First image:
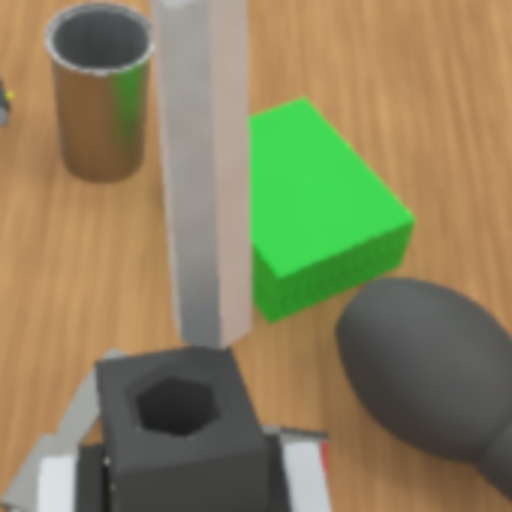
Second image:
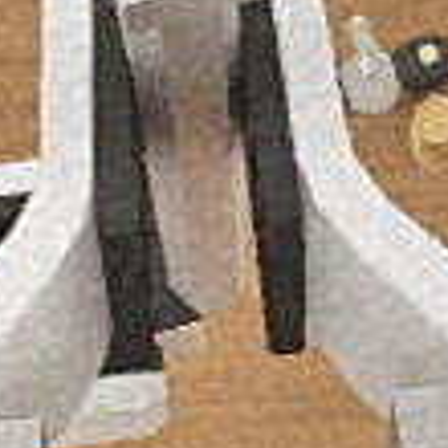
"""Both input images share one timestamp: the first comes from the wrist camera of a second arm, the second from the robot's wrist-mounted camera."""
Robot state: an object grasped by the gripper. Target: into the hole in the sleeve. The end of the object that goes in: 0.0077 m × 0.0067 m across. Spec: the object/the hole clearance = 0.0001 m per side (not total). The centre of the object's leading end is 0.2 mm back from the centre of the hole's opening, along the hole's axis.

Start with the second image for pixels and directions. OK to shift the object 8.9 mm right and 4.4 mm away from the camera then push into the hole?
Not yet. That move goes the wrong way. Shift the object 8.9 mm left and 4.4 mm away from the camera. Then slide it straight in.
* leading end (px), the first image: [212, 327]
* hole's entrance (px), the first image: [176, 399]
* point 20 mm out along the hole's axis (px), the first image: [168, 207]
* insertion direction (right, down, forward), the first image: [0.02, 0.78, 0.62]
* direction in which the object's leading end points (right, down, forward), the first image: [0.05, 0.78, 0.63]
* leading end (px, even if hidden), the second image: [209, 275]
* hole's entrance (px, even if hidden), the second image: [109, 249]
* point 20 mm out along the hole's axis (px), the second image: [89, 181]
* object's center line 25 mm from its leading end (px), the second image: [199, 183]
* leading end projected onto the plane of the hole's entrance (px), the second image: [209, 275]
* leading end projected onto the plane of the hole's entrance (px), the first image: [212, 328]
